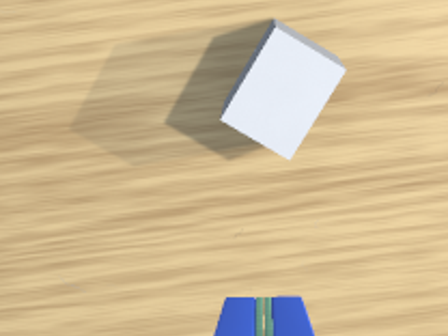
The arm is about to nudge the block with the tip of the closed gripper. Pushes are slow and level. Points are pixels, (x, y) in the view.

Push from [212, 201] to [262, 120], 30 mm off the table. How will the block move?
It slides along with almost no turn.

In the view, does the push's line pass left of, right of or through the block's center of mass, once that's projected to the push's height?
Through it

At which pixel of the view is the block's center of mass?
[281, 86]

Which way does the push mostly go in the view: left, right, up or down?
up
